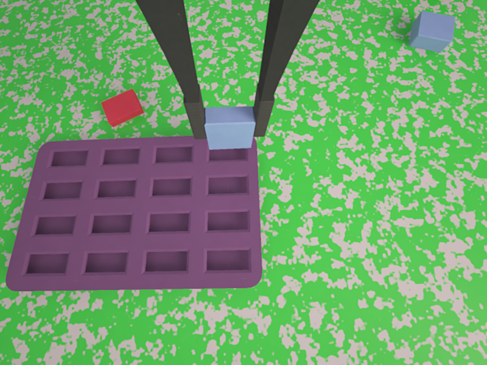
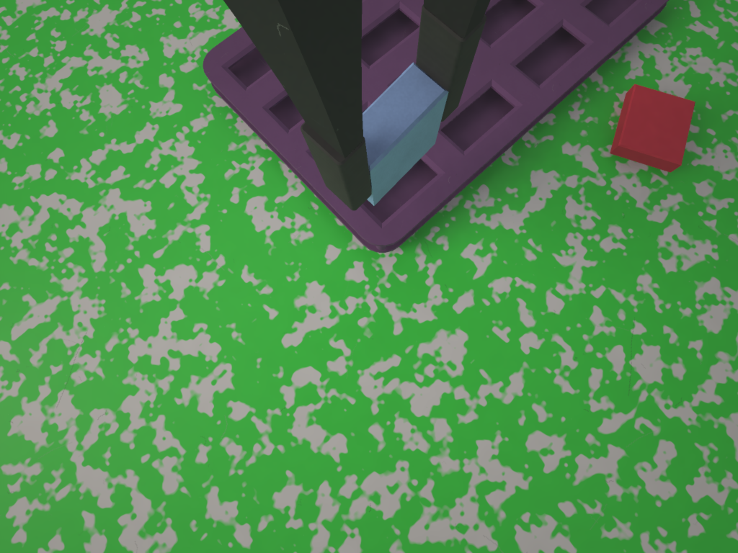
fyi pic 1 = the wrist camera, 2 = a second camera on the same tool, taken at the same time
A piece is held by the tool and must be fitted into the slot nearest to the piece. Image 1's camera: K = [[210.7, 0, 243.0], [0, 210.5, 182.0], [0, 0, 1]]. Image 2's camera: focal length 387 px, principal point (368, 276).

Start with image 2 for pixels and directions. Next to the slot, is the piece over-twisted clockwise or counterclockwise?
counterclockwise
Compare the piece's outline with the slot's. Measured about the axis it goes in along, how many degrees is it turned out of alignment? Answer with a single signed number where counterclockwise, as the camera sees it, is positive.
+3 degrees
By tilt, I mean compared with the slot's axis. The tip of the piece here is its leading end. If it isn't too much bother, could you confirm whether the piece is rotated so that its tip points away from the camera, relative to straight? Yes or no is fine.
Yes
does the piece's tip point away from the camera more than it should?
yes
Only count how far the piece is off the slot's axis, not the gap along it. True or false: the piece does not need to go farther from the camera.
False
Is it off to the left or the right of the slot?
left
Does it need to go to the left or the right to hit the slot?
right
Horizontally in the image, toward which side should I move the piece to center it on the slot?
The right.
